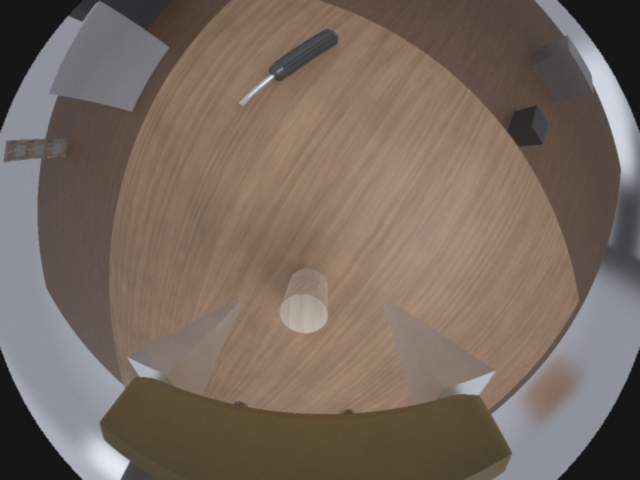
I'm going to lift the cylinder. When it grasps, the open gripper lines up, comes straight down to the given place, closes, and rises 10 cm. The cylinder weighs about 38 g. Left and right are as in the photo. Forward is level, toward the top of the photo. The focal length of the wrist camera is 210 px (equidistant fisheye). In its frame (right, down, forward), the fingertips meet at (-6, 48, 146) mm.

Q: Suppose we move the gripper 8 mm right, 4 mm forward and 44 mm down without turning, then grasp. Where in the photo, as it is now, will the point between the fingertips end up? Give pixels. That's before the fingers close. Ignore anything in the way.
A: (323, 275)

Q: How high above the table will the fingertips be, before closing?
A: 21 mm

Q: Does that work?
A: No
